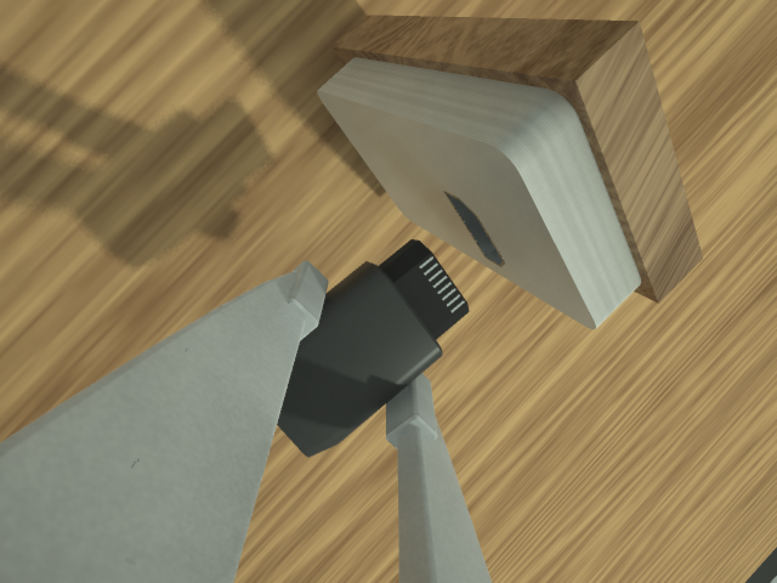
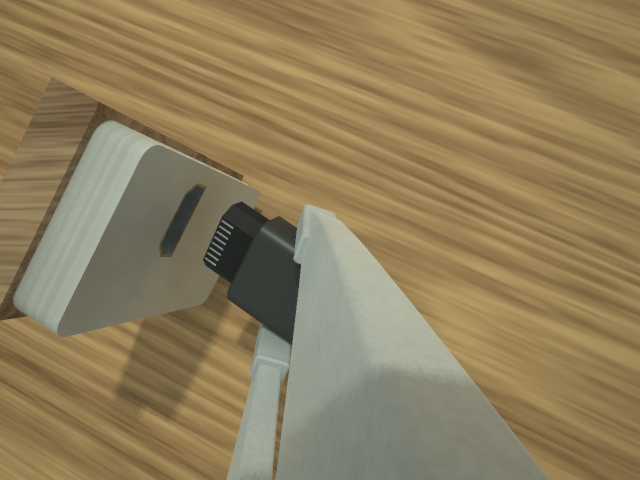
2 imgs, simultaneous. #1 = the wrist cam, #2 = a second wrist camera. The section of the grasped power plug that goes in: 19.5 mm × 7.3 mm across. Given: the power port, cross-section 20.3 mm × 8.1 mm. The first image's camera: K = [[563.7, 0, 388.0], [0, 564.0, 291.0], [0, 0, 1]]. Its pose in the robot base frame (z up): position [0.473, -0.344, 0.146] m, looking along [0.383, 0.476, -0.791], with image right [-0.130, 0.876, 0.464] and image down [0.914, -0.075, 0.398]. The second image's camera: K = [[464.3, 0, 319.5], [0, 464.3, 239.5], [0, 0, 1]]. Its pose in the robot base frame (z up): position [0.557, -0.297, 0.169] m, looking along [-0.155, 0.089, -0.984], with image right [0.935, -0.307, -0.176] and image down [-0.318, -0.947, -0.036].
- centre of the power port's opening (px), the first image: (478,232)
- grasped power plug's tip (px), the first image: (443,275)
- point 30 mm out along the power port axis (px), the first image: (375,330)
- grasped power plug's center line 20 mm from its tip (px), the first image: (370,336)
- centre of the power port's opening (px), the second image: (180,220)
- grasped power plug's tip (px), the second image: (219,234)
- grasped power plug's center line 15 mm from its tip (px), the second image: (266,266)
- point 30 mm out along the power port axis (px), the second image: (277,274)
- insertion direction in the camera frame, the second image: [-0.87, -0.46, 0.17]
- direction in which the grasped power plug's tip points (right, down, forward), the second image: [-0.82, -0.54, 0.16]
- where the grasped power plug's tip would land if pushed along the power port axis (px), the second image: (183,214)
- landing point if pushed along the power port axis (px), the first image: (482,238)

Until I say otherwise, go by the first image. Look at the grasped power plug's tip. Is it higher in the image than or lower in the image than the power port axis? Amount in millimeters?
1.5 mm lower

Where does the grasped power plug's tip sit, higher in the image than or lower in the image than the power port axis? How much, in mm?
1.5 mm lower

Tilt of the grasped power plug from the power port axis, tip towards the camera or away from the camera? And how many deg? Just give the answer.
3° away

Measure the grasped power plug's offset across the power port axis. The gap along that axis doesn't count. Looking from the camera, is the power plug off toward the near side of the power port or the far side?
Far side

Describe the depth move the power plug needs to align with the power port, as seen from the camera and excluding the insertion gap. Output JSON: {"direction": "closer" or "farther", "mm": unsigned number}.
{"direction": "closer", "mm": 0.8}

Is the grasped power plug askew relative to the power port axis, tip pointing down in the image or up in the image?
down

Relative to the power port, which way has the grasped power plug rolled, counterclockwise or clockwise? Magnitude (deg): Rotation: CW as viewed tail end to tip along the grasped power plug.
20° counterclockwise

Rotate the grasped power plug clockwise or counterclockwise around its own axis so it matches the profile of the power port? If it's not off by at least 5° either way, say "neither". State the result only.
clockwise

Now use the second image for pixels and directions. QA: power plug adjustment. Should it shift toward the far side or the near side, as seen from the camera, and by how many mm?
Far side, 0.6 mm

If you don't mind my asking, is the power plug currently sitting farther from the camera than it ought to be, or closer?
closer
